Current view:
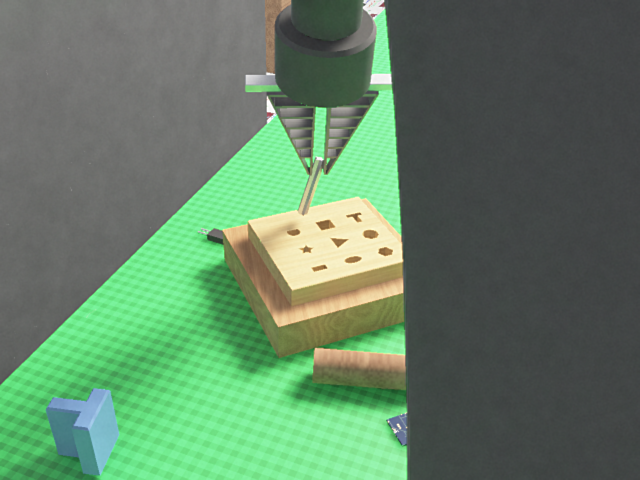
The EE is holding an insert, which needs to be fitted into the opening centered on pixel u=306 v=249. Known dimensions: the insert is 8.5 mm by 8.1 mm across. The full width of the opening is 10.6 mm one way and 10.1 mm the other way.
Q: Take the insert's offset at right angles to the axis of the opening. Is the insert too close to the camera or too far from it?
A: Too far
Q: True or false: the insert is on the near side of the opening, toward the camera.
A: False
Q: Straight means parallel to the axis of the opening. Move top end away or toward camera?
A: toward
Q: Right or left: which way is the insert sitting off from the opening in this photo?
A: left
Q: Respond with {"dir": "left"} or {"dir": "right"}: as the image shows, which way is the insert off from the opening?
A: {"dir": "left"}
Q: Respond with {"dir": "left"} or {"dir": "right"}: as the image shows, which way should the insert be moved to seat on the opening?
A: {"dir": "right"}
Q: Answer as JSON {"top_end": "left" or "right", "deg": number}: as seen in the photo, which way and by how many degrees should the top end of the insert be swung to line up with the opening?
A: {"top_end": "left", "deg": 16}
